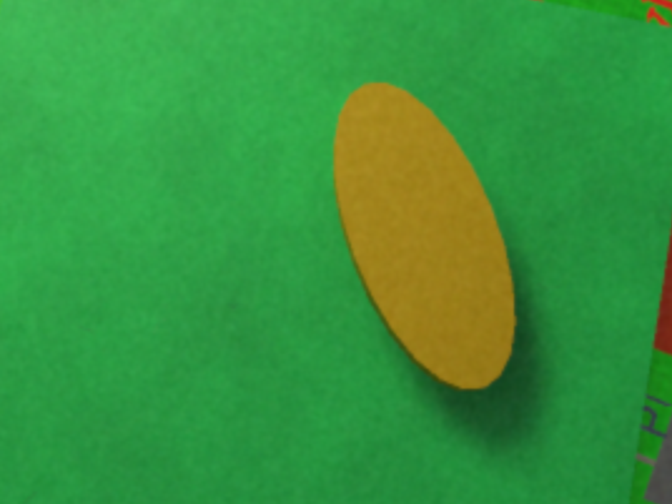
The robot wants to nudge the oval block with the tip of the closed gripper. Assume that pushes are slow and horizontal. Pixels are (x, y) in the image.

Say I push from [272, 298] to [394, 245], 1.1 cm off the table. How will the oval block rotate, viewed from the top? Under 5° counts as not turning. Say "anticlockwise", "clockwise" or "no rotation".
no rotation
